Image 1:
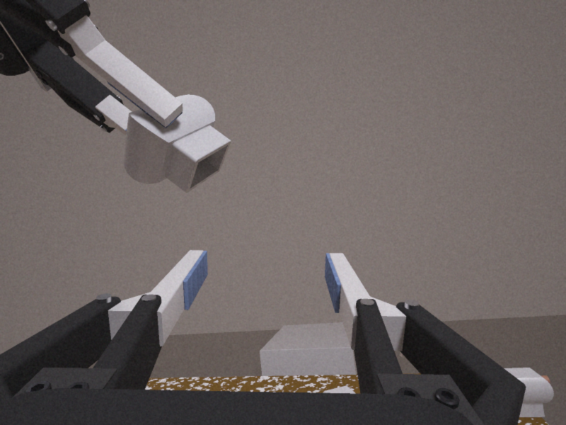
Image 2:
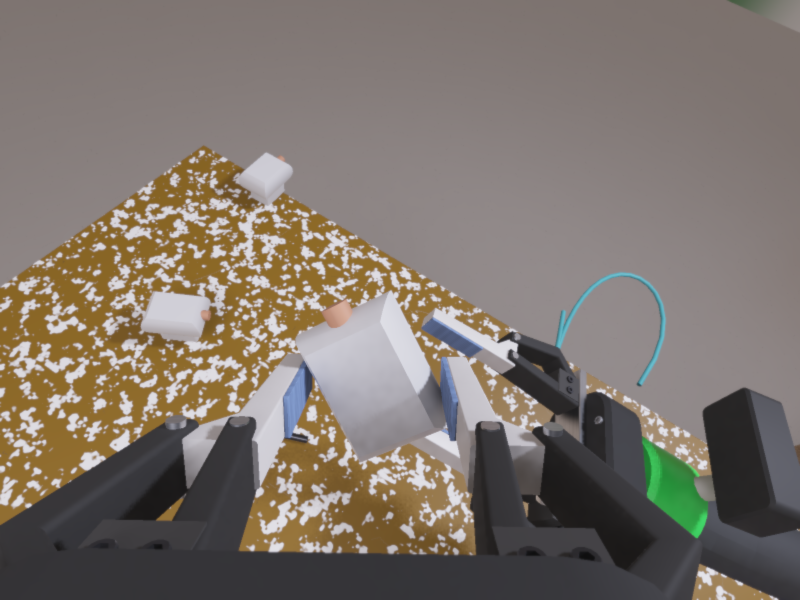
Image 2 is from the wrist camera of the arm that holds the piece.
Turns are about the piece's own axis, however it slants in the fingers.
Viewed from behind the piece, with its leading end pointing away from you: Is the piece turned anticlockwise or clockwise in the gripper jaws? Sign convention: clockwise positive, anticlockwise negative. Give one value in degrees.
-28
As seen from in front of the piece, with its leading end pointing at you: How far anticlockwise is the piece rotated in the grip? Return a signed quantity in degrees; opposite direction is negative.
-28
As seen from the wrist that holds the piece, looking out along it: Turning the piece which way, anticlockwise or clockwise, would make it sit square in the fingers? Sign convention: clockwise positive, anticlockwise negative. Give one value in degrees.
28
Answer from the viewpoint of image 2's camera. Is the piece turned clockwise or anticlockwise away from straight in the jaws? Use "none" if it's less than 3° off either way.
anticlockwise
